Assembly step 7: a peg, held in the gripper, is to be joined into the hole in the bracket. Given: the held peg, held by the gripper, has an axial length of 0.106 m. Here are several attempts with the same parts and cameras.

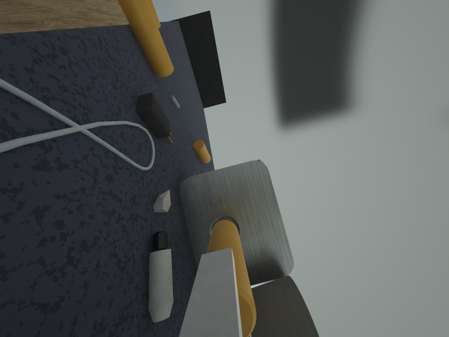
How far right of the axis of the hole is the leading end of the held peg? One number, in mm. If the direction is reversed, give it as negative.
0
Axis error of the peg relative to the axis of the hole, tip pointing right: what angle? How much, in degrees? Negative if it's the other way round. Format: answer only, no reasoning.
-2
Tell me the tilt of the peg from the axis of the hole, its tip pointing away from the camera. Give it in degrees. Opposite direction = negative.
-2
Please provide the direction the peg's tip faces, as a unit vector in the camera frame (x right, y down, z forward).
[0.00, 0.03, 1.00]
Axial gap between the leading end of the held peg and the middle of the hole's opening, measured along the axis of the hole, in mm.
Can't tell exactly from this far: roughly 1 to 23 mm. A closer look would settle it.

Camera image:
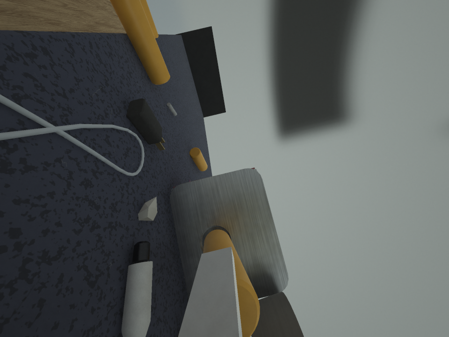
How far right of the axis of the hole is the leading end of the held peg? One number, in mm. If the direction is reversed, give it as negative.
2
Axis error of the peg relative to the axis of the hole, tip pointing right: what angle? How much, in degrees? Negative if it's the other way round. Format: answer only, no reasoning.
-7
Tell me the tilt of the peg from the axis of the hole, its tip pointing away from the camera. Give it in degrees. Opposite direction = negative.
3
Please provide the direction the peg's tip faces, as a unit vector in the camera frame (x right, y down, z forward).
[-0.10, 0.15, 0.98]
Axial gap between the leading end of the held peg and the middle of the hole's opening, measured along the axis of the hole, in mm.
Can't tell exactly from this far: roughly 0 to 14 mm. A closer look would settle it.

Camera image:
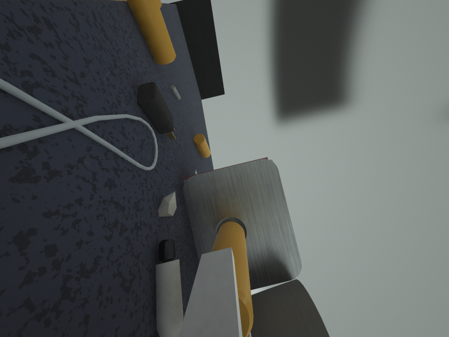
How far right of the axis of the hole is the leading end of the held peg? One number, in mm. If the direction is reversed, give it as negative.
0
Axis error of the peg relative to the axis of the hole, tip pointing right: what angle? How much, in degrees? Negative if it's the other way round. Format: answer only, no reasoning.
5
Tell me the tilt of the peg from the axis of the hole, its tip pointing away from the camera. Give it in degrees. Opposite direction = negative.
2
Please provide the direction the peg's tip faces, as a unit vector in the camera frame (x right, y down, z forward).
[0.09, 0.04, 0.99]
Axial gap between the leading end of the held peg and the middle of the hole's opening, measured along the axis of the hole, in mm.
Can't tell exactly from this far: roughly 0 to 13 mm. A closer look would settle it.

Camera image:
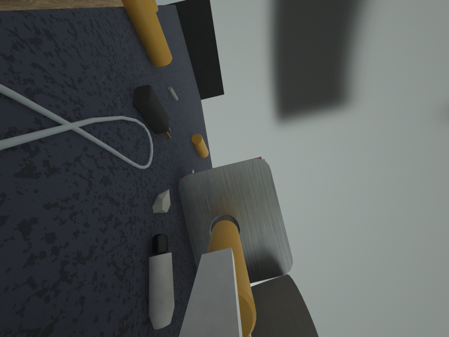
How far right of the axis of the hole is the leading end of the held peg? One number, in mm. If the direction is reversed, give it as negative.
1
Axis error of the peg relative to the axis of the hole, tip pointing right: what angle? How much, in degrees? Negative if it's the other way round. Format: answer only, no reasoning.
0
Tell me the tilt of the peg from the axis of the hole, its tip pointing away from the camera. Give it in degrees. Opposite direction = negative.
0
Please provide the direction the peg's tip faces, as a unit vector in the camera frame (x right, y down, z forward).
[0.01, 0.03, 1.00]
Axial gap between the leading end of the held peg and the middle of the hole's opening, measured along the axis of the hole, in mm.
Can't tell exactly from this far: roughly 0 to 19 mm. A closer look would settle it.
